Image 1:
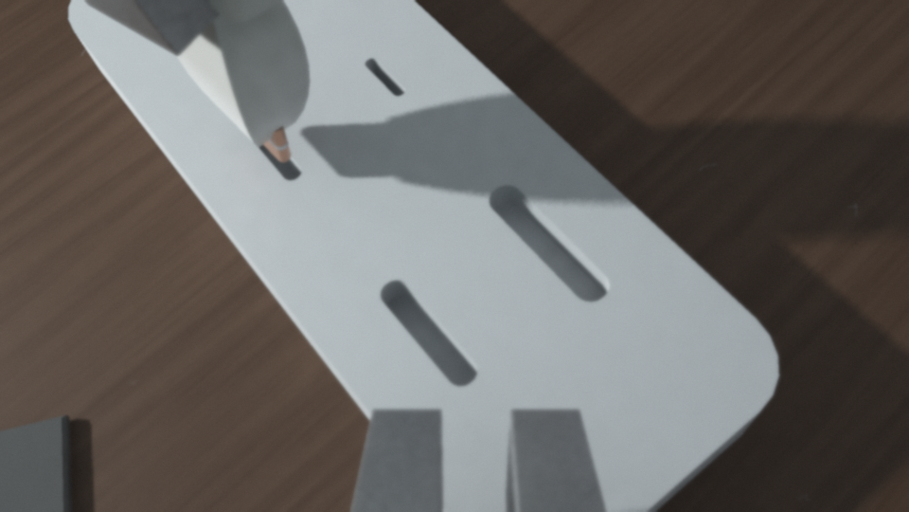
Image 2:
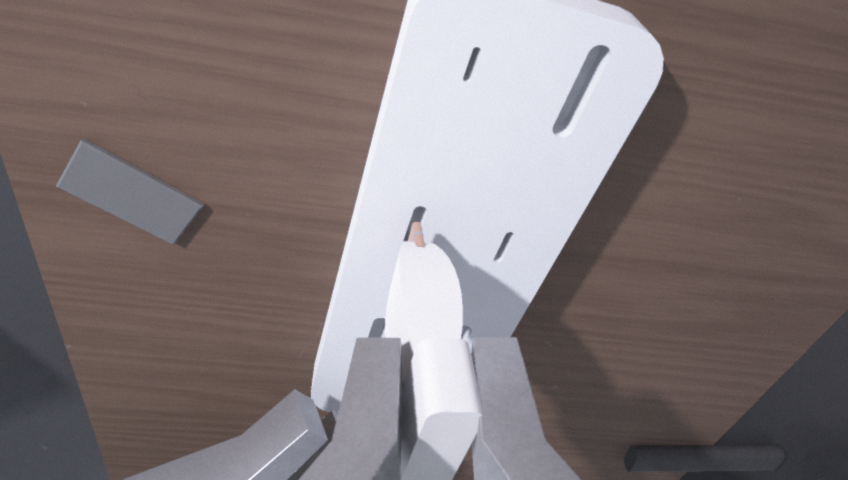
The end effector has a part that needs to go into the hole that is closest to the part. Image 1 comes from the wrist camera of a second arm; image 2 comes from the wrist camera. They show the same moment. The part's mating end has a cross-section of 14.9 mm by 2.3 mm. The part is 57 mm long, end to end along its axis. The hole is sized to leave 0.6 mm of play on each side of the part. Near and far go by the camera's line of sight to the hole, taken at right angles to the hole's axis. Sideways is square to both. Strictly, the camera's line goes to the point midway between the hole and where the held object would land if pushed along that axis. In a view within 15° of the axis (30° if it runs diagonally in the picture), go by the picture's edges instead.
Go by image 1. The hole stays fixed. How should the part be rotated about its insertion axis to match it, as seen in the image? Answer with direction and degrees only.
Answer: clockwise 4.1 degrees

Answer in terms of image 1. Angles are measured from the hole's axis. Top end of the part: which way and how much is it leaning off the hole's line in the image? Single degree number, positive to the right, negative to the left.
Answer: 4.5°

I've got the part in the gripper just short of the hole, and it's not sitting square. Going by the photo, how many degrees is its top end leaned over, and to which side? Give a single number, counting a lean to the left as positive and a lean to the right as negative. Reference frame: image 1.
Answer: -4.5°

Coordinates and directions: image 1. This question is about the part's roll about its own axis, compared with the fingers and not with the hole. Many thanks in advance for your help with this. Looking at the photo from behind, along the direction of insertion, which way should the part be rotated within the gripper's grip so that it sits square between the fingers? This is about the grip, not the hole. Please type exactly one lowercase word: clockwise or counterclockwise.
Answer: counterclockwise
